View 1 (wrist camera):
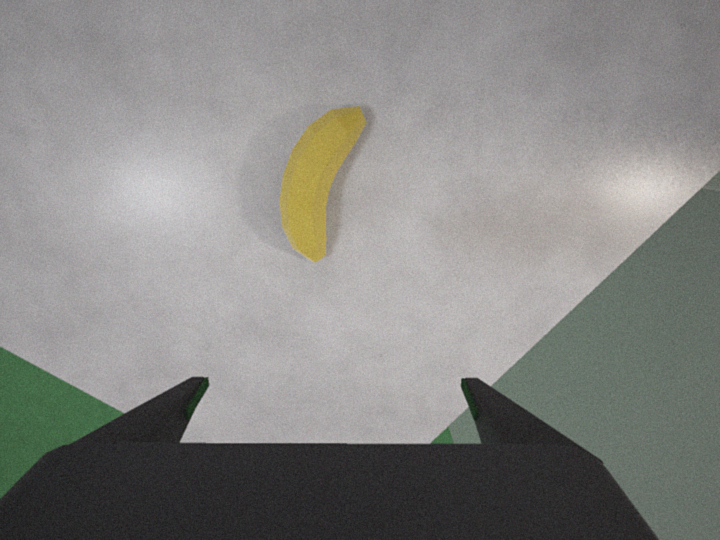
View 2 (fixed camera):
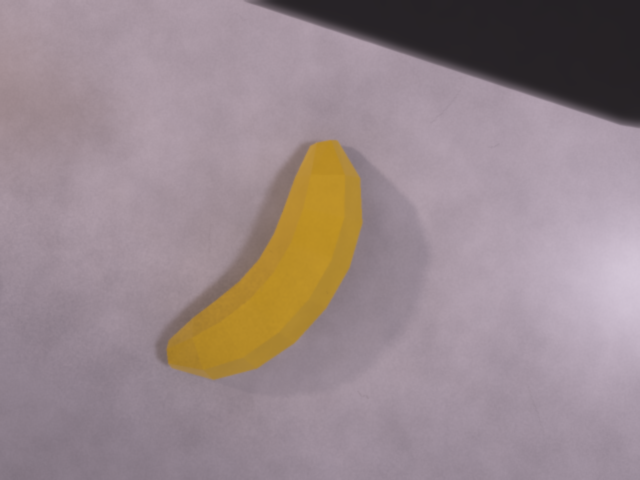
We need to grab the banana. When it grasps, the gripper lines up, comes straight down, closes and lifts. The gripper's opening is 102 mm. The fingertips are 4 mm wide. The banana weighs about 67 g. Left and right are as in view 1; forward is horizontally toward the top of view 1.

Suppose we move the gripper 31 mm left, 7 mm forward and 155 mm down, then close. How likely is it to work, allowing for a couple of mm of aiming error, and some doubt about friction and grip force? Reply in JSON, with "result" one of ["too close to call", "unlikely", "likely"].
{"result": "too close to call"}

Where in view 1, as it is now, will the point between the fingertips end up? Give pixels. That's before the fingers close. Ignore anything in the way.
[307, 251]

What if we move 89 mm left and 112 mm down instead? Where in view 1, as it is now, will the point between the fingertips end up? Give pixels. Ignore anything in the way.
[215, 280]

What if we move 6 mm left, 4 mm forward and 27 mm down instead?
[326, 339]

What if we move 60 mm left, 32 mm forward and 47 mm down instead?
[217, 267]

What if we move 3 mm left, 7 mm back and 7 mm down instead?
[330, 384]

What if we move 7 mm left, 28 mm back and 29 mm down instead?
[325, 393]

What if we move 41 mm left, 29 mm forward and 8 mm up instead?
[217, 328]

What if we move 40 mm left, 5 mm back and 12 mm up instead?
[227, 411]
